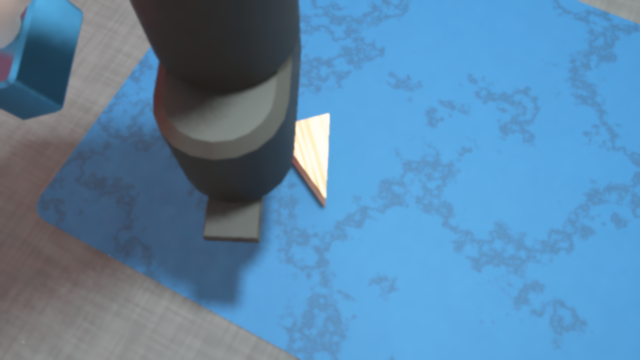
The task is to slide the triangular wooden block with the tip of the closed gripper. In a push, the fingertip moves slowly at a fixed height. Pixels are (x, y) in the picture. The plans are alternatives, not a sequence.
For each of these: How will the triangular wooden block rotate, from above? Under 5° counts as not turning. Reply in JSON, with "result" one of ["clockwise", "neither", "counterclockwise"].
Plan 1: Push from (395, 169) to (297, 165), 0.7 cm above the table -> {"result": "clockwise"}
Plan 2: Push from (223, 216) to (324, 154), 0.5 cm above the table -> {"result": "counterclockwise"}
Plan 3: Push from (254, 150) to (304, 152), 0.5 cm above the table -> {"result": "clockwise"}
